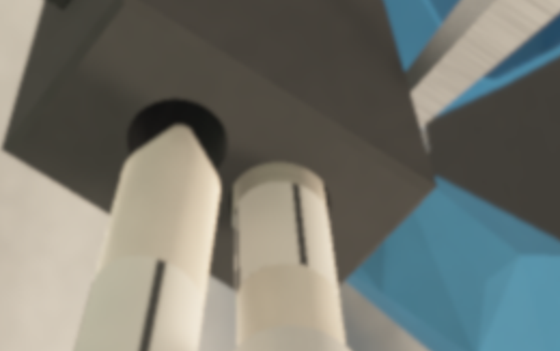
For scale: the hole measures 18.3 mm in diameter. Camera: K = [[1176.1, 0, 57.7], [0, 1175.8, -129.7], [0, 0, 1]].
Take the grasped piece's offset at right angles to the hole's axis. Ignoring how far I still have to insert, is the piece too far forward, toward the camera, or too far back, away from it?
It's too far forward.
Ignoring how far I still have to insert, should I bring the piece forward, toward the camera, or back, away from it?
I should bring it back.
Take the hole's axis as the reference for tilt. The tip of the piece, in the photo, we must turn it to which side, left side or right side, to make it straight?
left
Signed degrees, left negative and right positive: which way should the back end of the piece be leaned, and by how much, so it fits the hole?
+5°
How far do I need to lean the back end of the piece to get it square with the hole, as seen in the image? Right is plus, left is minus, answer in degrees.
5°
